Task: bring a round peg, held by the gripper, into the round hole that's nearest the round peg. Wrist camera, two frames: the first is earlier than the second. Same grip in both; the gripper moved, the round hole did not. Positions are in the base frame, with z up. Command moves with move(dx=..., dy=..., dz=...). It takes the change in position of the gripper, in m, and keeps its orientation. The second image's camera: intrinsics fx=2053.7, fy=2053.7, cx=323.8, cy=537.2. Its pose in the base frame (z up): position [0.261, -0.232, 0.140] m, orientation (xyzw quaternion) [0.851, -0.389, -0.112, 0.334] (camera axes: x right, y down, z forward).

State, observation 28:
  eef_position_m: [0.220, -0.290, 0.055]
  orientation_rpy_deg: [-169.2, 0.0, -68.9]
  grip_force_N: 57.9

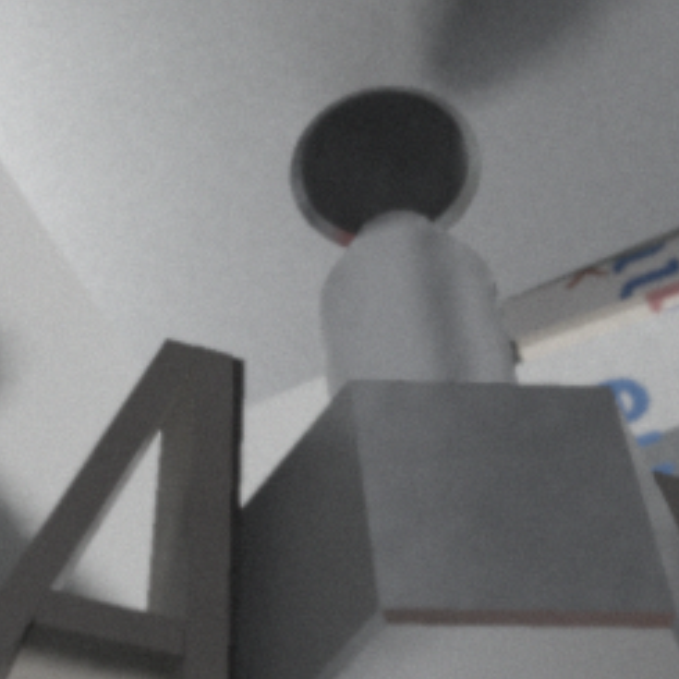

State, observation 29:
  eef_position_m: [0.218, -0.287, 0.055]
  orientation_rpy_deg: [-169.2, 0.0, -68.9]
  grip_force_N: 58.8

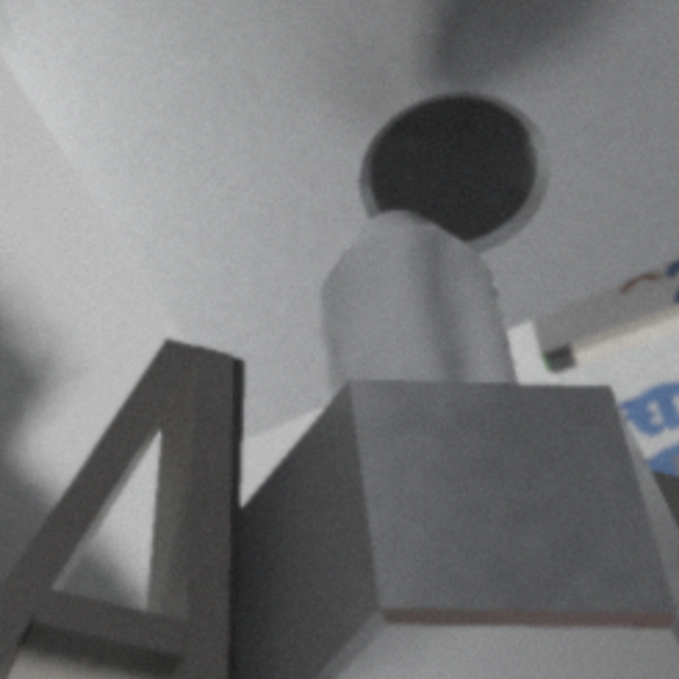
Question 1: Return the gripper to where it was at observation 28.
move(dx=0.002, dy=-0.003, dz=0.000)
